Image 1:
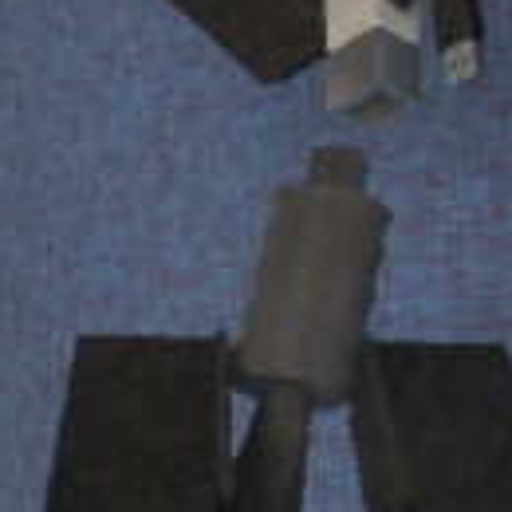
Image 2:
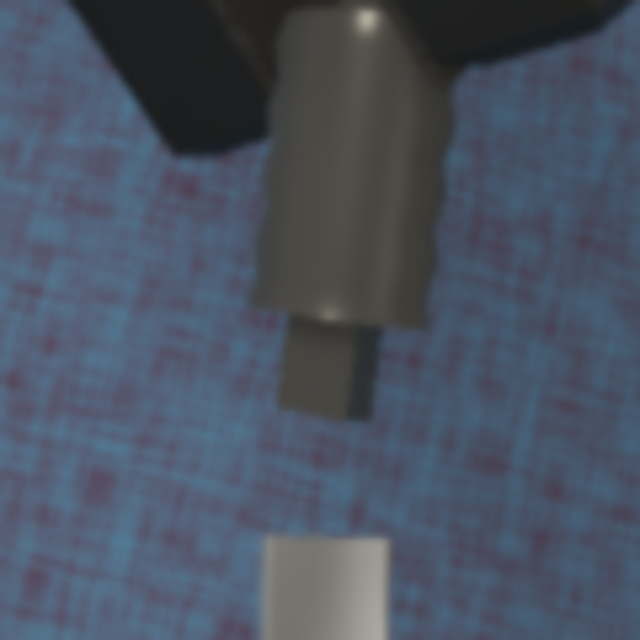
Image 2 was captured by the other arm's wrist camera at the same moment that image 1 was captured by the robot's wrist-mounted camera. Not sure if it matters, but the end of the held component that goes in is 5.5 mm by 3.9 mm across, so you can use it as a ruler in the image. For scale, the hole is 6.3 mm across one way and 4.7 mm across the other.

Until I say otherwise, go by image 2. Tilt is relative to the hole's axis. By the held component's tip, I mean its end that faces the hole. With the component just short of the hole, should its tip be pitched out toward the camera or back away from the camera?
Out toward the camera
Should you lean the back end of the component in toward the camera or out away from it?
away
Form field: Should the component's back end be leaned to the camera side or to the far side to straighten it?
The back end should be leaned 10° to the far side.
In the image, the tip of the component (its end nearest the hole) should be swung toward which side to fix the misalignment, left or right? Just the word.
right
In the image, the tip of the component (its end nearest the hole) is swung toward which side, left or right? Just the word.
left
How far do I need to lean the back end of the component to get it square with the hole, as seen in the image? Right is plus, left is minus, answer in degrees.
-7°
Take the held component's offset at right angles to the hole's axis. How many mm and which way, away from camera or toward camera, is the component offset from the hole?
5.7 mm toward the camera.
